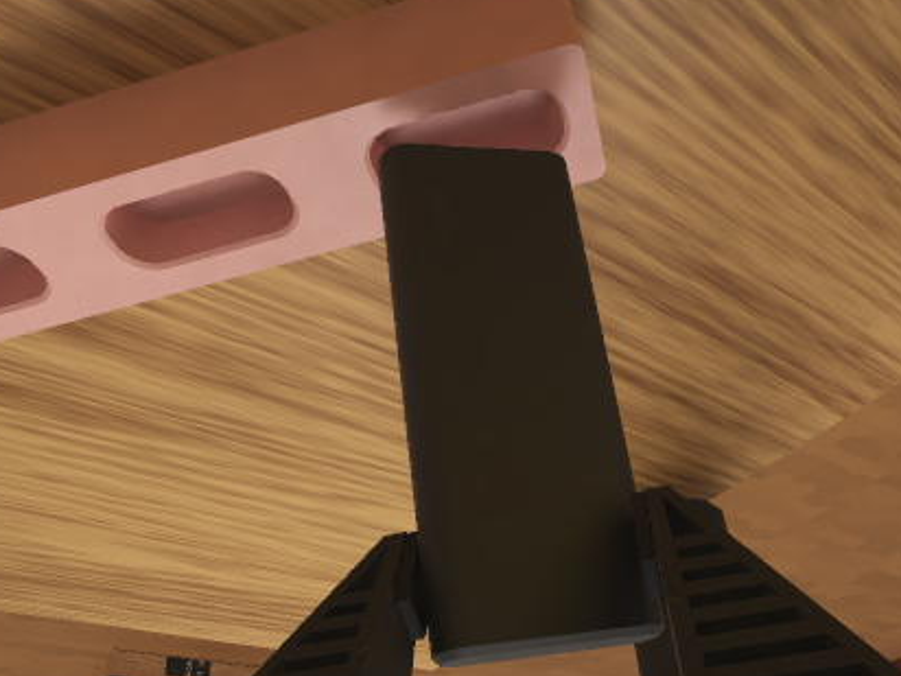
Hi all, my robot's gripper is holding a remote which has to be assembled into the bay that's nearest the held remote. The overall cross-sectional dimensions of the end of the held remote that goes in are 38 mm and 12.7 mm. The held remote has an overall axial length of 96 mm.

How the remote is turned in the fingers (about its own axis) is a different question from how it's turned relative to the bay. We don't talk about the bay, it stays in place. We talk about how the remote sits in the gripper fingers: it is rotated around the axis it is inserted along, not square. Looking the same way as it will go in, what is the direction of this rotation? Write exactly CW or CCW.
CW
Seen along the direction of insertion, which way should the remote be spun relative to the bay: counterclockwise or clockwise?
It should be spun counterclockwise.
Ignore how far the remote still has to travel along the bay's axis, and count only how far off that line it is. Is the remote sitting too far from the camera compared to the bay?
No
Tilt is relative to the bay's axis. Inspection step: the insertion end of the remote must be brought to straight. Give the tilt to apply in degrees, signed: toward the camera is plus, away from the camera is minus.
-13°
